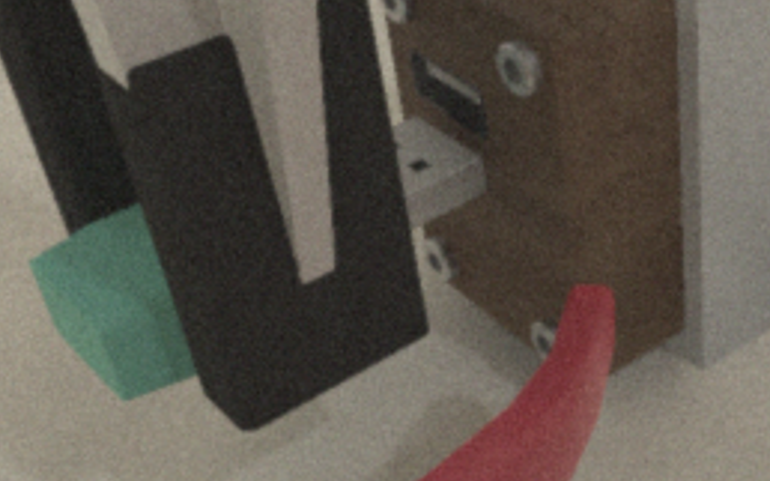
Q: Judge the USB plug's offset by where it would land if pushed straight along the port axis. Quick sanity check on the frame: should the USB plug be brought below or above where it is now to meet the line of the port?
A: Above

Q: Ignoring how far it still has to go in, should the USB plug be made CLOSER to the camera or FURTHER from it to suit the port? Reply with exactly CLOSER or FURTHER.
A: CLOSER
